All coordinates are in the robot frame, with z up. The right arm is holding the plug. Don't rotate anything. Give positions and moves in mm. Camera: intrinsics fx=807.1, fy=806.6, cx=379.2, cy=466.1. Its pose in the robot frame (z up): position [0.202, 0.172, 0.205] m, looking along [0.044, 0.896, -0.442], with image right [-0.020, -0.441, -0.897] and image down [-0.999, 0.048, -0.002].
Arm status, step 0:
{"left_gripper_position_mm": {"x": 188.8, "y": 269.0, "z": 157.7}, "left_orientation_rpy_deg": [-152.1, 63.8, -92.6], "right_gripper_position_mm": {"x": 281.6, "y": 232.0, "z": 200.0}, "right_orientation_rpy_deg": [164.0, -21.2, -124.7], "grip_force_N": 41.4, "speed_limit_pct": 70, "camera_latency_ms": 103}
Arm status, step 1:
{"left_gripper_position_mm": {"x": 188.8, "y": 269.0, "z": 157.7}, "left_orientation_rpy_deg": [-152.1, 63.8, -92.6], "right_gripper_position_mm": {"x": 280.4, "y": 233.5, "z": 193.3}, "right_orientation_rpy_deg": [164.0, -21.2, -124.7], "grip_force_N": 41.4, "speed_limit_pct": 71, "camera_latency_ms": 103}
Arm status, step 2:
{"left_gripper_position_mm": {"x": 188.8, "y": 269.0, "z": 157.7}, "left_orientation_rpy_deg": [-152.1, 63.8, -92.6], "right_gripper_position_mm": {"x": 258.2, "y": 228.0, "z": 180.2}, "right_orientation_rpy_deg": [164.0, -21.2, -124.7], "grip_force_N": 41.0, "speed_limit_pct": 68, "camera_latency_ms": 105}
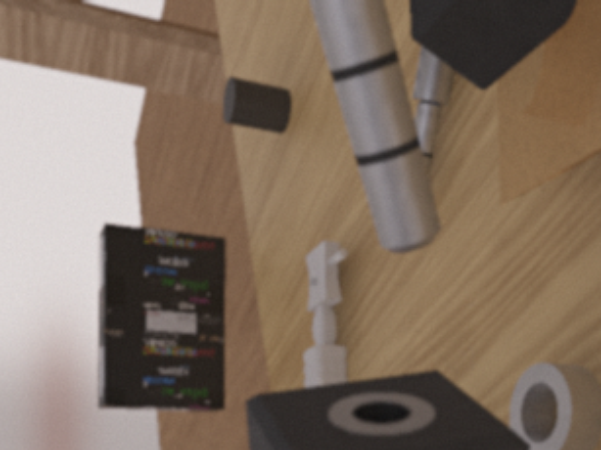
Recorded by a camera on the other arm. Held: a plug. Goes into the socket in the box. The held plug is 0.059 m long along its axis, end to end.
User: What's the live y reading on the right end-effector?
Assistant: 228.0 mm

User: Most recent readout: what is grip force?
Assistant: 41.0 N

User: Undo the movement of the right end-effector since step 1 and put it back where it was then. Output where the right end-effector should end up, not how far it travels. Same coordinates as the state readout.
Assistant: {"x": 280.4, "y": 233.5, "z": 193.3}

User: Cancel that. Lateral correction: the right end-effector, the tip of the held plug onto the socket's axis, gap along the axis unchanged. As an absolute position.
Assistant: {"x": 257.5, "y": 228.3, "z": 183.7}
